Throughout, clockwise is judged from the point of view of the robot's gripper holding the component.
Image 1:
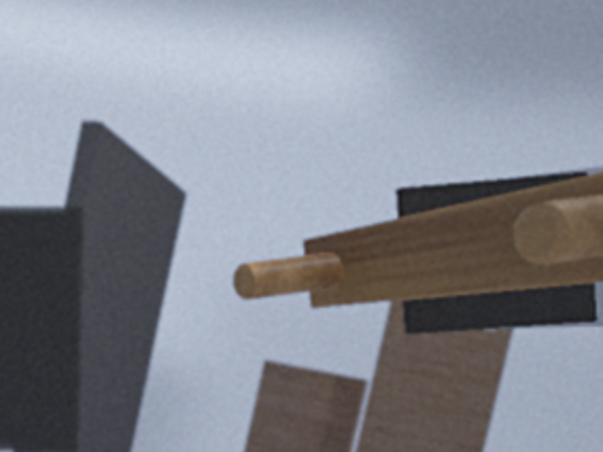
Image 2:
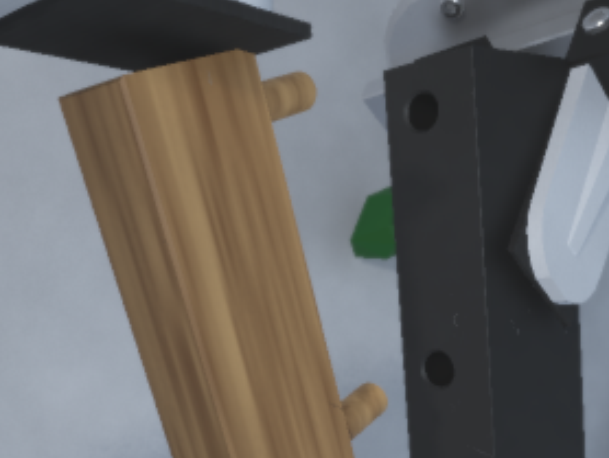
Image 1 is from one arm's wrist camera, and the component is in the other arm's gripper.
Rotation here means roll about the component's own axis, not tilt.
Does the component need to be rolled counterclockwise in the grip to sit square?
no
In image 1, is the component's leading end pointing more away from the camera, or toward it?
toward
